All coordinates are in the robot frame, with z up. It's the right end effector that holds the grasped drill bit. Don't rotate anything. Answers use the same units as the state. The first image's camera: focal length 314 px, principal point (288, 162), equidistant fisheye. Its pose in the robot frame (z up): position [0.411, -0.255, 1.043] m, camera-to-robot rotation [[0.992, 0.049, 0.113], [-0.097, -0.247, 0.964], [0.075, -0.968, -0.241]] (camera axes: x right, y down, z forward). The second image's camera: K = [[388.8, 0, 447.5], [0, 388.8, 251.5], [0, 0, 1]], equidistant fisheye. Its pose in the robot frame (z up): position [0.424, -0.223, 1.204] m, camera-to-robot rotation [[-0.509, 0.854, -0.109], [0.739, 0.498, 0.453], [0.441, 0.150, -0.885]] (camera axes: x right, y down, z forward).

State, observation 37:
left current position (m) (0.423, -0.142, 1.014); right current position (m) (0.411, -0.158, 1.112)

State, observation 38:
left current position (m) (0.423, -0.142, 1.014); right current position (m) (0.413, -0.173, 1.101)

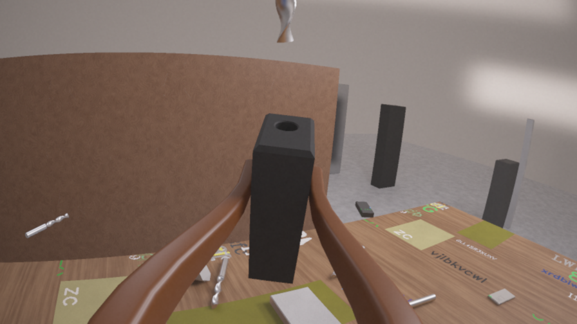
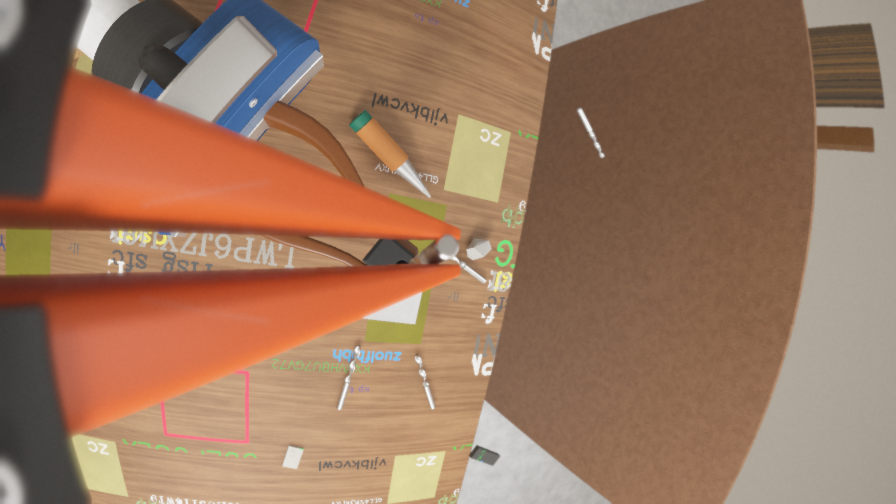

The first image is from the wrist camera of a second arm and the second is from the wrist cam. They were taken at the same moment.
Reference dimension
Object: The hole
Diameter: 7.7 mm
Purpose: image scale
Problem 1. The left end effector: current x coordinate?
0.423
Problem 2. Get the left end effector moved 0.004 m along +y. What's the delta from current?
(0.000, 0.004, 0.000)
